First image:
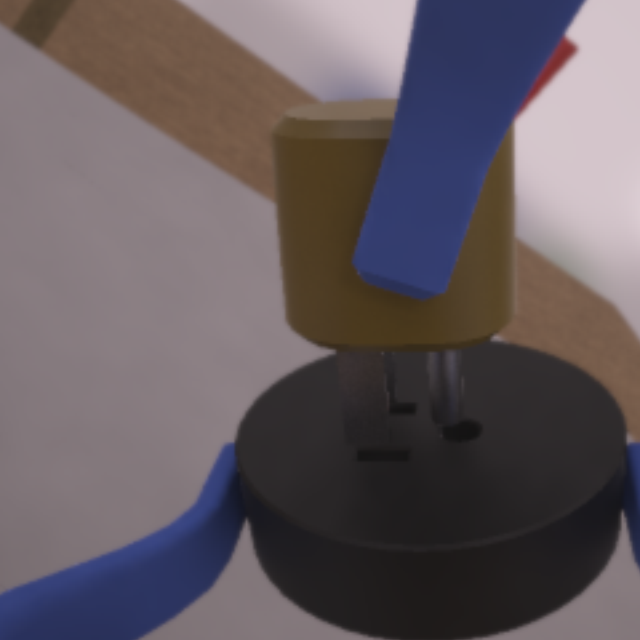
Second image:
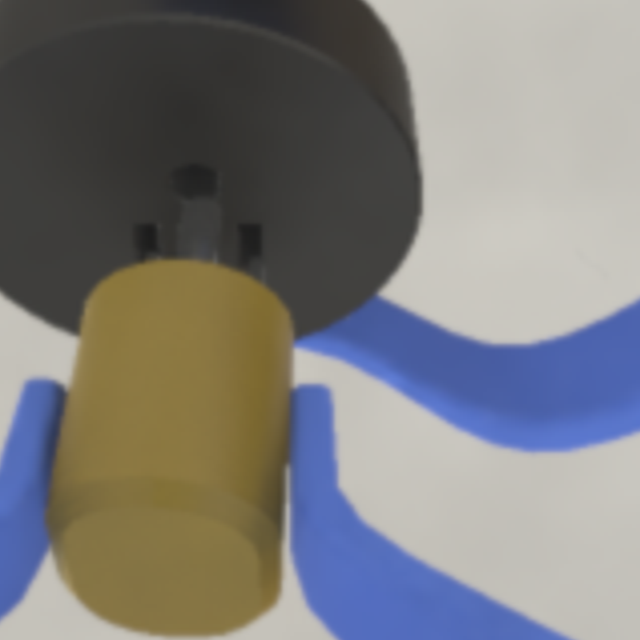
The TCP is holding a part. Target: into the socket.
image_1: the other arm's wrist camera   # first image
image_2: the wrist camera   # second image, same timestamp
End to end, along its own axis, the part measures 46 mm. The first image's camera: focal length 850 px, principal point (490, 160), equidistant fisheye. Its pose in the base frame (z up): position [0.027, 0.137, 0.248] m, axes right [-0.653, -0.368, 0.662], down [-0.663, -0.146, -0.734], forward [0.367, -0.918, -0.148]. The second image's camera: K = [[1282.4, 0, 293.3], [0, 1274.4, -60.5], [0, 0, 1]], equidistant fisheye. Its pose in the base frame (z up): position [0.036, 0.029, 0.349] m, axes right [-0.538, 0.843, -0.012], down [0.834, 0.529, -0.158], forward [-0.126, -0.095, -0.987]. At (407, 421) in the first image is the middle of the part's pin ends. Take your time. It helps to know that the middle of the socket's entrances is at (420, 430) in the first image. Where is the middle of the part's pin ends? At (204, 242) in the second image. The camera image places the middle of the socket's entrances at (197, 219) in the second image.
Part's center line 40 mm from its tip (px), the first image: (393, 155)
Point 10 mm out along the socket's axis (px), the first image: (416, 372)
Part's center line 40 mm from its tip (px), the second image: (170, 525)
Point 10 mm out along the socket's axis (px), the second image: (193, 280)
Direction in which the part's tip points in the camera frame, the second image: [0.04, -0.55, 0.83]
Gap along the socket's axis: 2.2 mm
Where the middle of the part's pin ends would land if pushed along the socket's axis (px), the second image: (205, 229)
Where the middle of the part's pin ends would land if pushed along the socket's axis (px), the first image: (408, 433)
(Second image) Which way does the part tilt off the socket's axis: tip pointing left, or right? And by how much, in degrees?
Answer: Right, 3°
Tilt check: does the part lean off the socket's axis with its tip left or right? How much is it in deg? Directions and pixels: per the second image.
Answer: Right, 3°
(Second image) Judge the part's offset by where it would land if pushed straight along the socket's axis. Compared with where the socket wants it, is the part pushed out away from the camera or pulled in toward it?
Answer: Pushed out
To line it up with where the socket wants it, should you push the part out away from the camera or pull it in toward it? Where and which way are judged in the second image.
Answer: Pull in
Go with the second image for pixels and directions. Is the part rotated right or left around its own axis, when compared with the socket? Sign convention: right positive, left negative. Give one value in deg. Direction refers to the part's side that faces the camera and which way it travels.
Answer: 0
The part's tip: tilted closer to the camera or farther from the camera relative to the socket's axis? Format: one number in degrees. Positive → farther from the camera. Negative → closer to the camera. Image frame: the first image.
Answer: -3
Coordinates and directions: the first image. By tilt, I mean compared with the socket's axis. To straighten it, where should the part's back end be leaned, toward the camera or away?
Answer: It should be leaned toward the camera.
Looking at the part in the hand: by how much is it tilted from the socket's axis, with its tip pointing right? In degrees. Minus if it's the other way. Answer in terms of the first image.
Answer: 0
